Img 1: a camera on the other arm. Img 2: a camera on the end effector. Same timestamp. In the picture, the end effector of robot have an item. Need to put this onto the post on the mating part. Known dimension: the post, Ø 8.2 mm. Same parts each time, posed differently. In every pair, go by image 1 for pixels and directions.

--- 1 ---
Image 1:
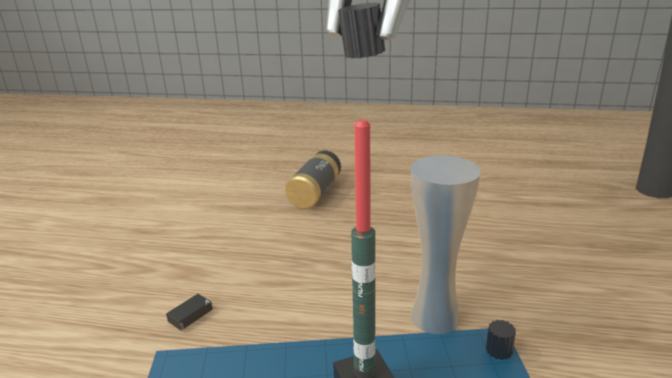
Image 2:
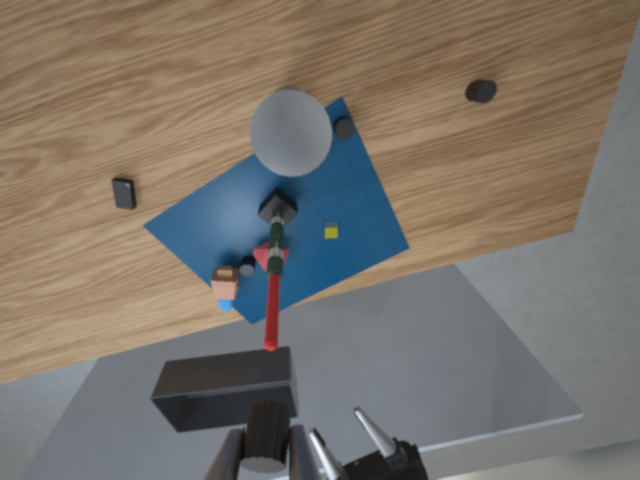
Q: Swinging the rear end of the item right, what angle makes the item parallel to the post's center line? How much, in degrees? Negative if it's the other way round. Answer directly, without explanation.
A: +7
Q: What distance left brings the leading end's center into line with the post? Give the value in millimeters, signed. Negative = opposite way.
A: +1.7
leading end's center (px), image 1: (365, 53)
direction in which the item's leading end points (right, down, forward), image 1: [0.15, 0.89, 0.43]

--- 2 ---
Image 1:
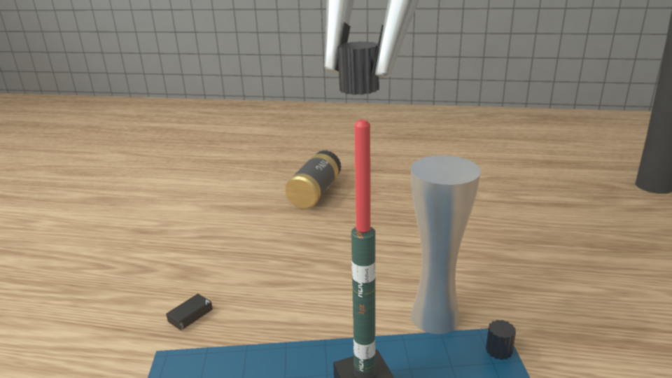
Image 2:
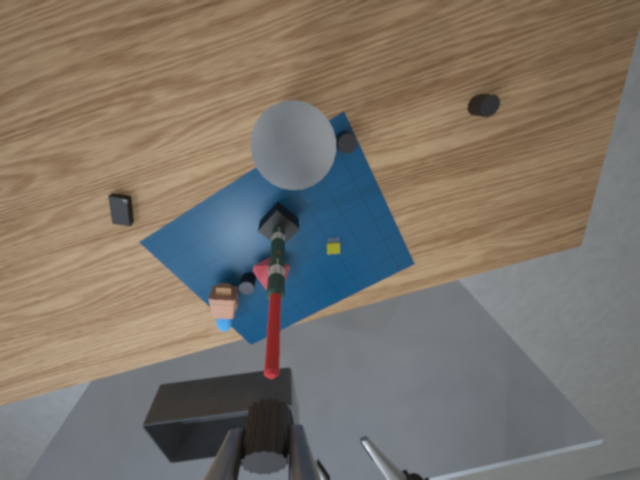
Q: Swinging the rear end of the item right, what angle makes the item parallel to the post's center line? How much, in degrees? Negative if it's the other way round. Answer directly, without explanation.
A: +1
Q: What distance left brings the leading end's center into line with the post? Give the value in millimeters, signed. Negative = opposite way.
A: -1.3
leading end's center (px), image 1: (359, 89)
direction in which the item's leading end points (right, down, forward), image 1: [0.05, 0.90, 0.43]

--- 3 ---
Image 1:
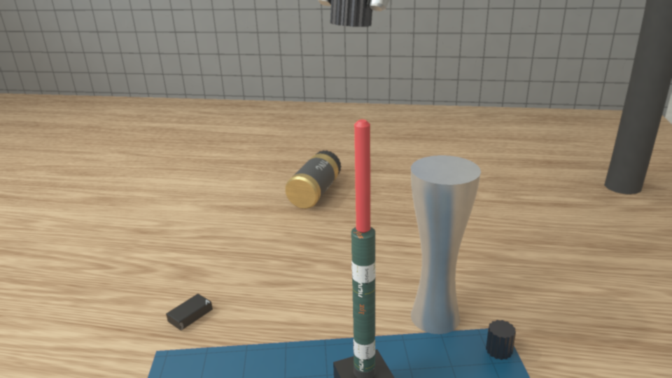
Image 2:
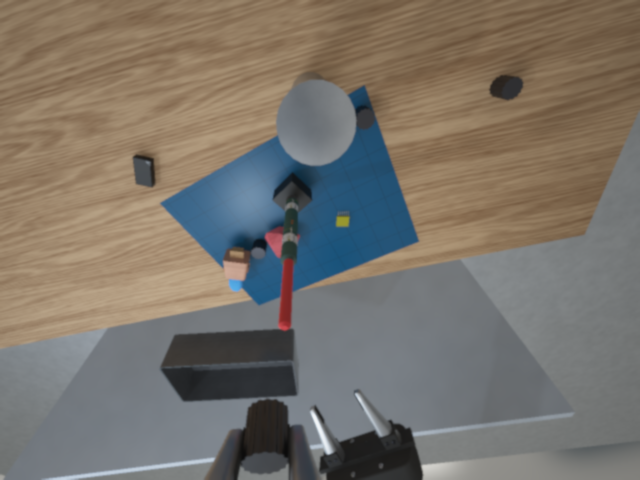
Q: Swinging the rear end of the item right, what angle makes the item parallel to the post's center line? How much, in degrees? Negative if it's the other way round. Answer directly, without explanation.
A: -5
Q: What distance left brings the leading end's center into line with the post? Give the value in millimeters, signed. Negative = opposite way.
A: -5.0
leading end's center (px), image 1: (350, 24)
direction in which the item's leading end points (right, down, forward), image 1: [-0.06, 0.92, 0.38]

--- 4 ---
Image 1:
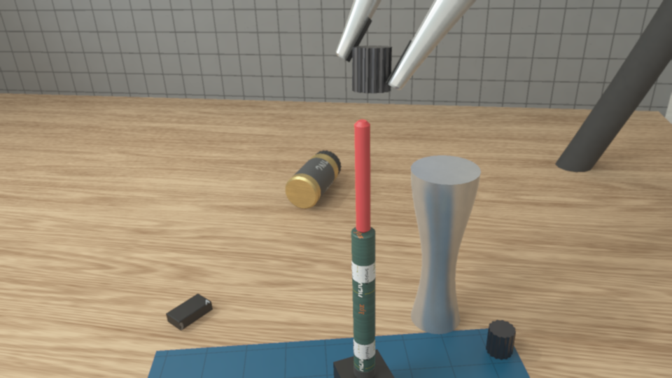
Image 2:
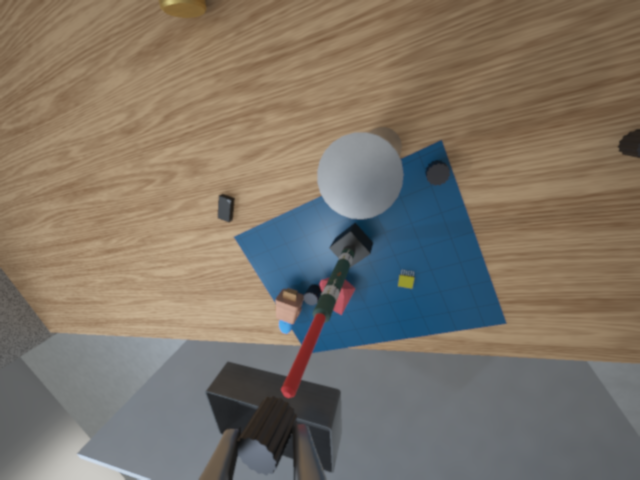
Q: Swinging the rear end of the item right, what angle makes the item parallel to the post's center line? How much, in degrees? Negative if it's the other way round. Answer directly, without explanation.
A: -1
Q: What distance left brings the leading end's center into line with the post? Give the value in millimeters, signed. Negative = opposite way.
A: +4.8
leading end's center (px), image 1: (371, 90)
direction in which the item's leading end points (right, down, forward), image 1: [0.01, 0.95, 0.32]

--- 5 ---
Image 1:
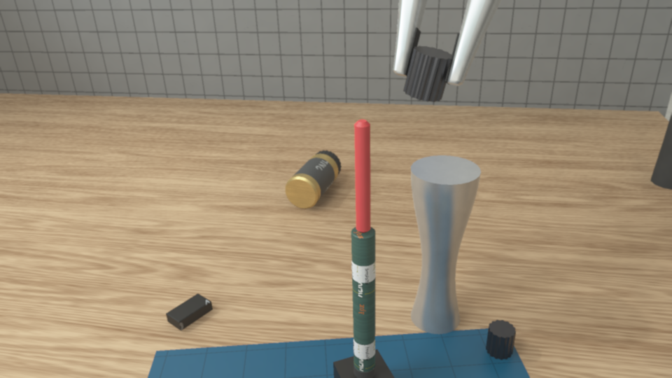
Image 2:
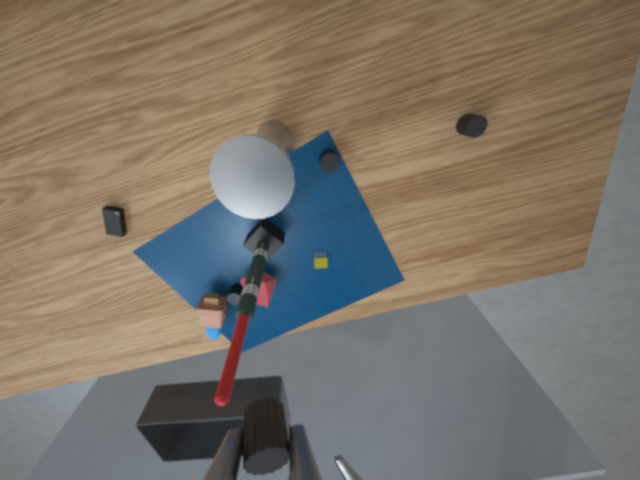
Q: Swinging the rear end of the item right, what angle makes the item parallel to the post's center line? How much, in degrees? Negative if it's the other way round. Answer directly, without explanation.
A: -12
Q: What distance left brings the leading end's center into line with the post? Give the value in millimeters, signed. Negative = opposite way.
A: +29.8
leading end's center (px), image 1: (422, 94)
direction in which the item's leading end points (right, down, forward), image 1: [-0.18, 0.85, 0.49]

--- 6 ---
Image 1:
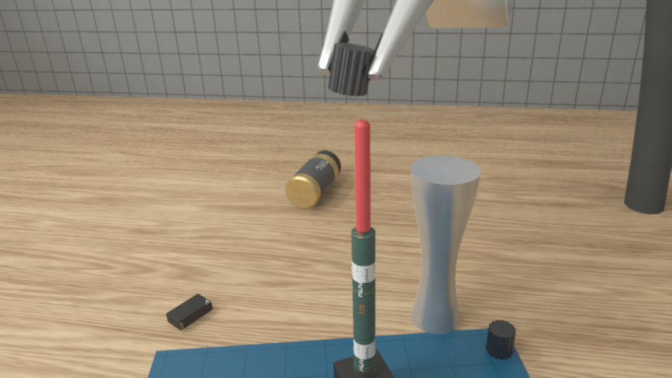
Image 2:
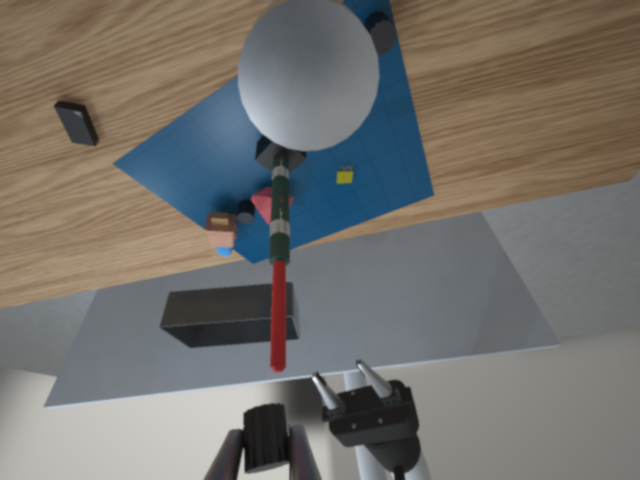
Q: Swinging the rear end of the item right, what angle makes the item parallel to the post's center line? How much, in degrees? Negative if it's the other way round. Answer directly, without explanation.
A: -10
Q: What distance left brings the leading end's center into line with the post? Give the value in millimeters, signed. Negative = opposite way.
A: -7.2
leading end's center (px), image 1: (347, 90)
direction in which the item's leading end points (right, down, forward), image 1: [-0.15, 0.90, 0.40]
